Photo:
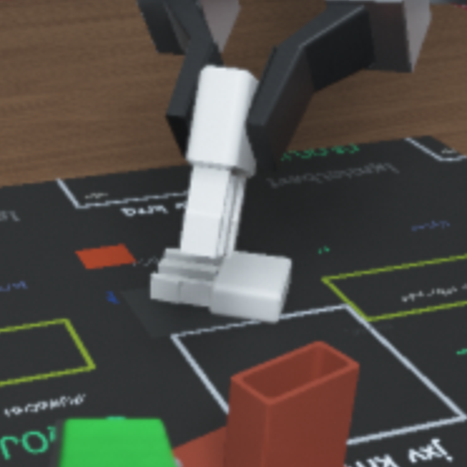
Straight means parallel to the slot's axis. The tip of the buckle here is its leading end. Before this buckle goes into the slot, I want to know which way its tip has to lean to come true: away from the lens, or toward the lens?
Away from the lens
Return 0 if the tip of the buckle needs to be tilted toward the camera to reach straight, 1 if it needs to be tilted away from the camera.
1
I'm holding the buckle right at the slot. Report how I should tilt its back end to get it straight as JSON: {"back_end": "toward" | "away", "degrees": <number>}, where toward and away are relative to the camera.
{"back_end": "toward", "degrees": 25}
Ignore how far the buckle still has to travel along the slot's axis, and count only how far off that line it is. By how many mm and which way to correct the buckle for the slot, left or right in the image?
21.0 mm right
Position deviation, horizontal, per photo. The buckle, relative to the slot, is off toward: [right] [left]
Left
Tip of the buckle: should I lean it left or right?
Right.
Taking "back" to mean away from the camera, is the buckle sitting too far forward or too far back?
too far back
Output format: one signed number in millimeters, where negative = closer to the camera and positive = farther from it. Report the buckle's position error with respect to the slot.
24.3
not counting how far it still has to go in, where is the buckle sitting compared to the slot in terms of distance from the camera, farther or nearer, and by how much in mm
farther, 24.3 mm
